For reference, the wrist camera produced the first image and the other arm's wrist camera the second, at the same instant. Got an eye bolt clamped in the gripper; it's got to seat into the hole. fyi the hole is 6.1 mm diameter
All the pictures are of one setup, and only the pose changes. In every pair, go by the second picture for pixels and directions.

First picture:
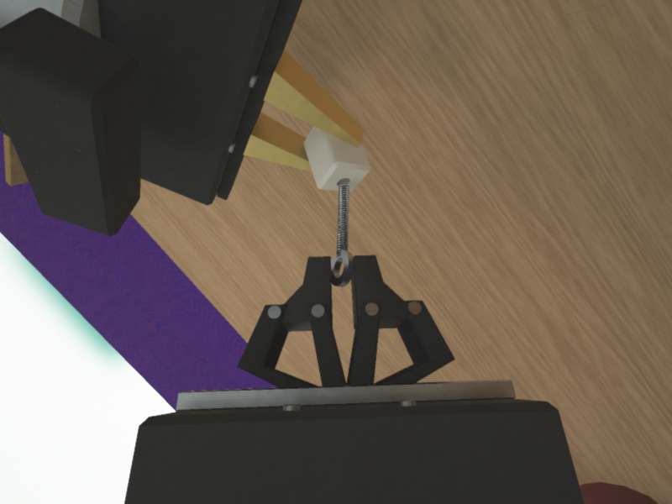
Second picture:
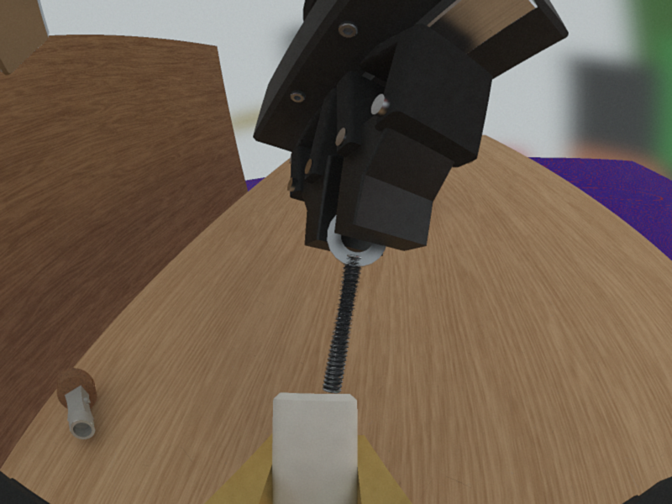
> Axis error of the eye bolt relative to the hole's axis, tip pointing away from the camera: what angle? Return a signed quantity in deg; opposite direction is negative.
16
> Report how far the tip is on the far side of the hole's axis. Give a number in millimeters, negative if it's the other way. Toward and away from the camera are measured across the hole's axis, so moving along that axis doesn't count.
1
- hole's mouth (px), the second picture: (323, 393)
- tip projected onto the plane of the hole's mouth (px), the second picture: (331, 394)

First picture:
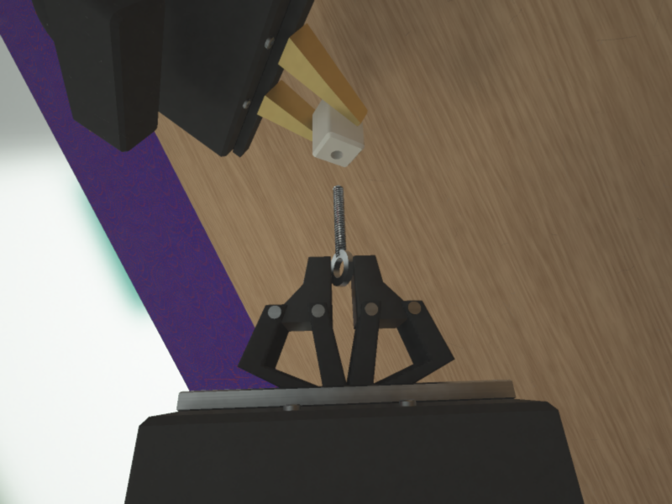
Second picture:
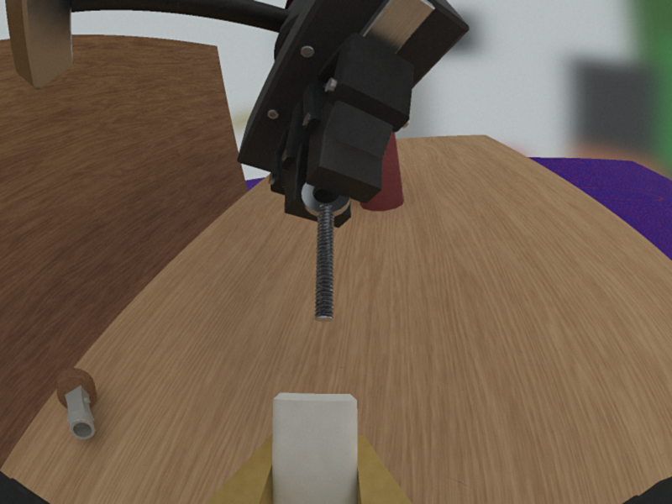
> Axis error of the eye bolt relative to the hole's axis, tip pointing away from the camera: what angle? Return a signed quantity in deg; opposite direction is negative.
0
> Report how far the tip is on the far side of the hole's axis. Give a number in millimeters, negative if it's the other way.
0
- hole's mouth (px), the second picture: (323, 393)
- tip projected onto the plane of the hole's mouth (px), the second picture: (323, 393)
